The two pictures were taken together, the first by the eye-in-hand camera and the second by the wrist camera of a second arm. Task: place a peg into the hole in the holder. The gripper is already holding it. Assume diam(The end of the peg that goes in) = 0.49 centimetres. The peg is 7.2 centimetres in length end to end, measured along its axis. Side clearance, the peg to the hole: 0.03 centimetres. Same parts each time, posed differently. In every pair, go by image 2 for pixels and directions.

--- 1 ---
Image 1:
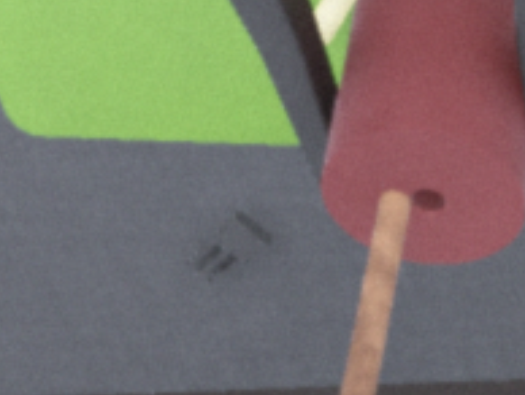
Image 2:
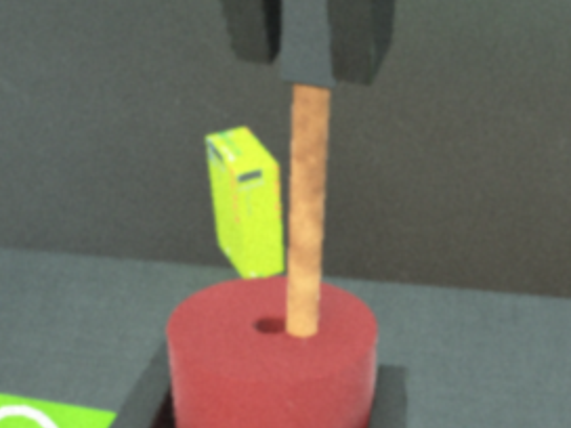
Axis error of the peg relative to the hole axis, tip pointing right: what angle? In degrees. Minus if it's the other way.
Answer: -2

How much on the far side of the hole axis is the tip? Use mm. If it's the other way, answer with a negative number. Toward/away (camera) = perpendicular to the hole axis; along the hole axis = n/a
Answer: -1.9

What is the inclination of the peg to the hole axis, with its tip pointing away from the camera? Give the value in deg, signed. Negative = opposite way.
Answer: 1

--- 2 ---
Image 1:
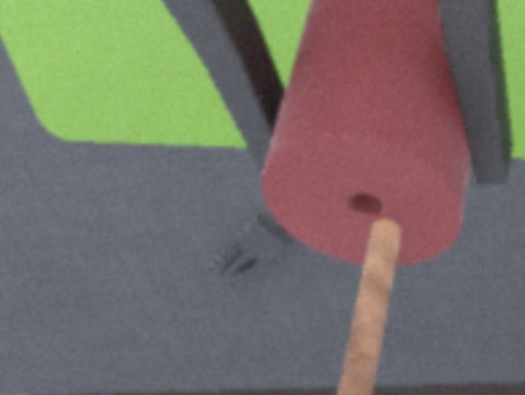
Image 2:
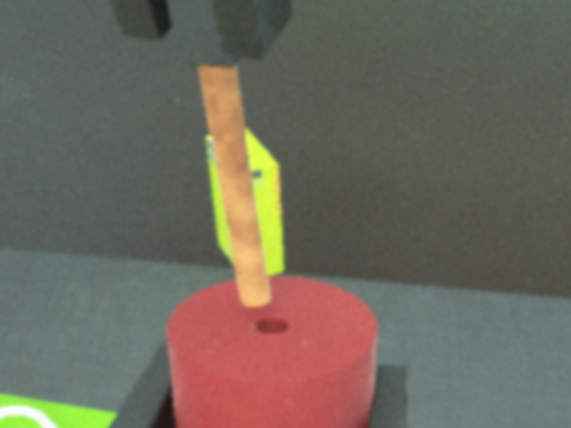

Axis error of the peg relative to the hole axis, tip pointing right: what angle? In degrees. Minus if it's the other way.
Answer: 6

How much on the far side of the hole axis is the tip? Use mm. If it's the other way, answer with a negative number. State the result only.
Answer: 3.8

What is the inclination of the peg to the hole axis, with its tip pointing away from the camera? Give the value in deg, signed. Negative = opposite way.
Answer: 8

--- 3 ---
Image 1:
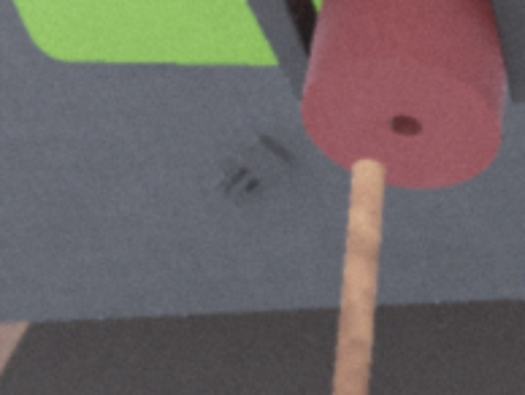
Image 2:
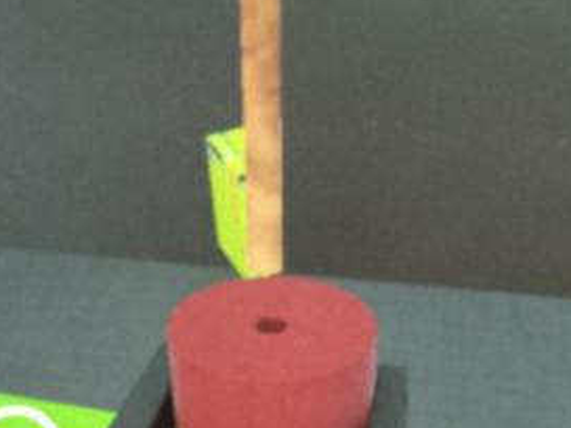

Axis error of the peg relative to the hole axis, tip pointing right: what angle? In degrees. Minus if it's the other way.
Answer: -1

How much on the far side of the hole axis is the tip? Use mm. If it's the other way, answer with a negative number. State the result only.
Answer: -9.4

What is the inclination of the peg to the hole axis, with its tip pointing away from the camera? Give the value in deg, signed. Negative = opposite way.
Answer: -7
